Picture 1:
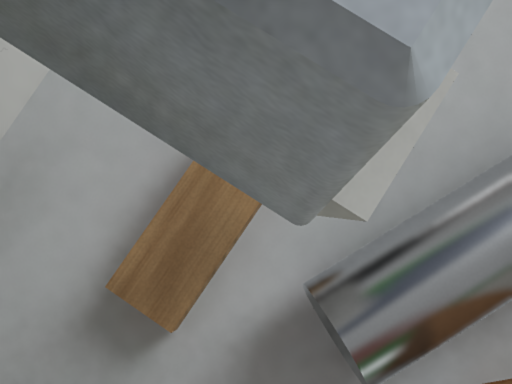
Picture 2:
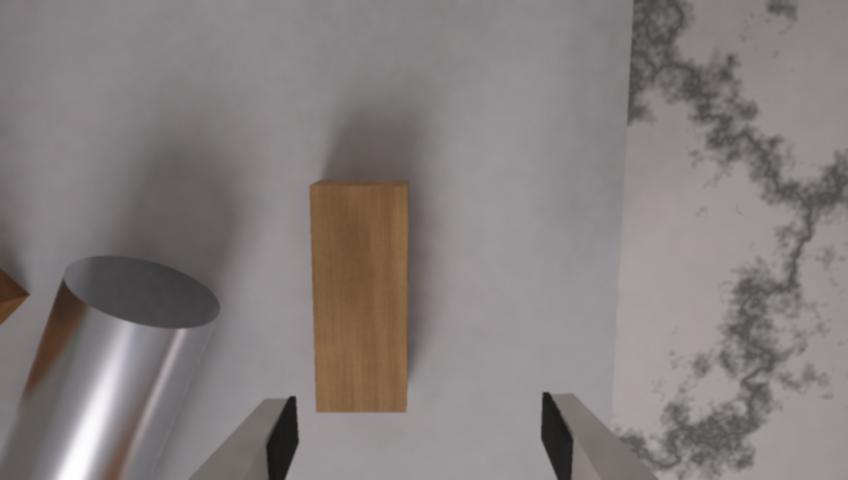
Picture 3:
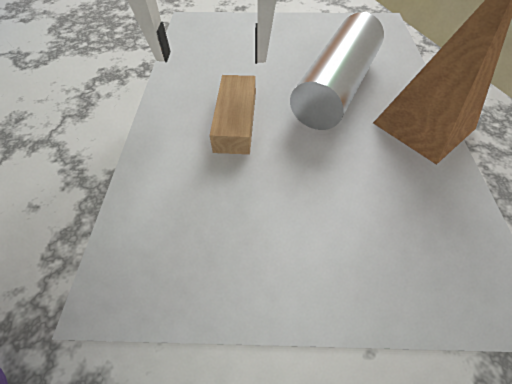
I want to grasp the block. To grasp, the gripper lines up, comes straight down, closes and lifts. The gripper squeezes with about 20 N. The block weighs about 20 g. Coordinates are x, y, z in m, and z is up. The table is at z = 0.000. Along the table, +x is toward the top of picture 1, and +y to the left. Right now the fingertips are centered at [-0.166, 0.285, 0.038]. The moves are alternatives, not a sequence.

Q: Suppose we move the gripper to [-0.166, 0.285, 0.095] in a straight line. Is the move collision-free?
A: Yes.

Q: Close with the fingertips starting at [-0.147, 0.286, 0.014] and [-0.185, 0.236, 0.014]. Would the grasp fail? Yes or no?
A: No

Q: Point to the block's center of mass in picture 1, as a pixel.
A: [198, 227]
